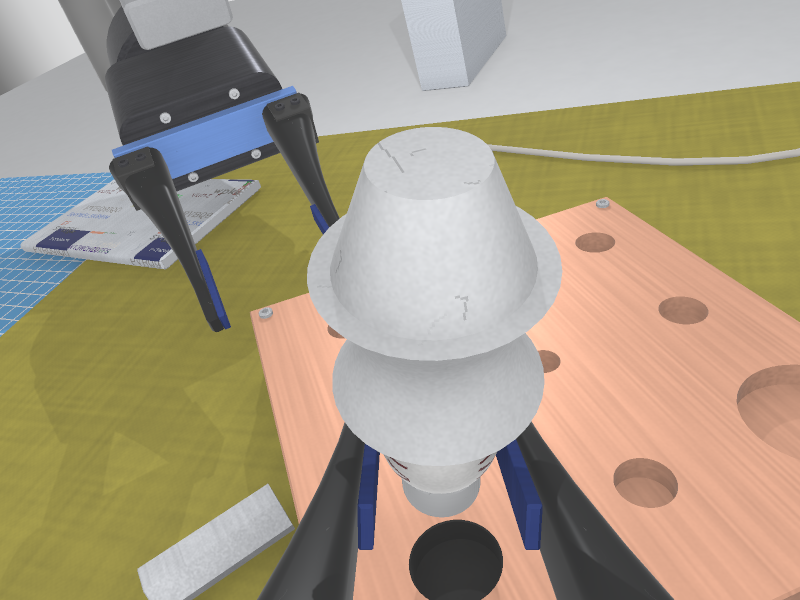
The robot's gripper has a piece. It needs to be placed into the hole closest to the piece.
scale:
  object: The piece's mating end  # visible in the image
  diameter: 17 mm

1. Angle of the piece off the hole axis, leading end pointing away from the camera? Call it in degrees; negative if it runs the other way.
11
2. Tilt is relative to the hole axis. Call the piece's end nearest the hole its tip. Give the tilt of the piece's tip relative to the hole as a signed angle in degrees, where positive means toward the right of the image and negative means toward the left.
-4°
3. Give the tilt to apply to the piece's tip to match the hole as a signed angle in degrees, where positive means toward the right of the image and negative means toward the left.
+4°
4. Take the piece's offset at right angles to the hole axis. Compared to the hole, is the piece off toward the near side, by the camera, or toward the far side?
Toward the far side, 12.6 mm.
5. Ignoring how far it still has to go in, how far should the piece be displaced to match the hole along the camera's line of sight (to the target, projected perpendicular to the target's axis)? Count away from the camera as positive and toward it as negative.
-12.6 mm
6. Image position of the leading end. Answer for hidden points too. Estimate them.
(441, 482)
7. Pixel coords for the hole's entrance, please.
(455, 560)
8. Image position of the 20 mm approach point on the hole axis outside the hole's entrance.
(443, 501)
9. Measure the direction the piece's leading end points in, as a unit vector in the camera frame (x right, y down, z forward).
[0.07, 0.70, 0.71]
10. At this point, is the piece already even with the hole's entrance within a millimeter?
No
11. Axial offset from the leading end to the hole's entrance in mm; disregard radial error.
10.1 mm
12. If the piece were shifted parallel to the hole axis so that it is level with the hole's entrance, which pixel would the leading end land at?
(446, 510)
